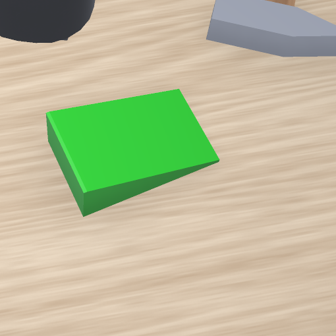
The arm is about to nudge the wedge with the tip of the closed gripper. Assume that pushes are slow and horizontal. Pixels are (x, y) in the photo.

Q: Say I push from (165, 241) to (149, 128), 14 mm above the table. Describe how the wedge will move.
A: It slides, and turns counterclockwise by about 40° (seen from above).
